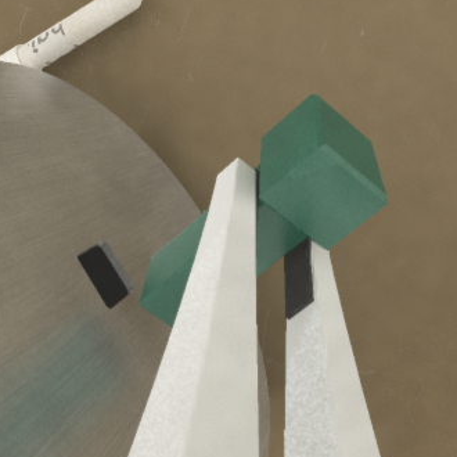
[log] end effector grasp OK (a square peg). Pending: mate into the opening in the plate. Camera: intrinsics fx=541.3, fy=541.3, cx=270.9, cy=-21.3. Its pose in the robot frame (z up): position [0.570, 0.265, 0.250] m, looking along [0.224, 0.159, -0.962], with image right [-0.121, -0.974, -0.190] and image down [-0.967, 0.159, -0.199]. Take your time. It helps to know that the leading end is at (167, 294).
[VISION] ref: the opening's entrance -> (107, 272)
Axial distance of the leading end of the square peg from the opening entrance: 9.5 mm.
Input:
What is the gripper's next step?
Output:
Tilt the square peg's back end 13° to the far side, pivoting on its leading end. Twist it 30° clockwise, as seen from its back end. Shift the square peg 12.9 mm toward the top of the picture. Then push it straight in.
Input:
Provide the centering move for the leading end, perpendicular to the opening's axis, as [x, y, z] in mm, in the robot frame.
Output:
[10.9, 7.0, 0.3]
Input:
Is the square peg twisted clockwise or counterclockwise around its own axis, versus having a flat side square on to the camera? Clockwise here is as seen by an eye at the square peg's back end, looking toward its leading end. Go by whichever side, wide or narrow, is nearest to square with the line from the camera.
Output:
Counterclockwise
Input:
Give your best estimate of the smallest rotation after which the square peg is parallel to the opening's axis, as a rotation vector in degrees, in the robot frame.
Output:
[11, 7, 0]
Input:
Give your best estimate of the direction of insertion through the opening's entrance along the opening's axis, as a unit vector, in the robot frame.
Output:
[-0.54, 0.84, 0.00]
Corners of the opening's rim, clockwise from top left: (75, 255), (105, 239), (136, 288), (108, 310)
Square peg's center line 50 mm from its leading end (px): (320, 167)
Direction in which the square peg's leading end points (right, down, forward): [-0.70, 0.68, 0.24]
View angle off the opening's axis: 59°
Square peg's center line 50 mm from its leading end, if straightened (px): (329, 156)
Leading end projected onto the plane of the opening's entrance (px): (137, 320)
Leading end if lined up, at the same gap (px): (136, 247)
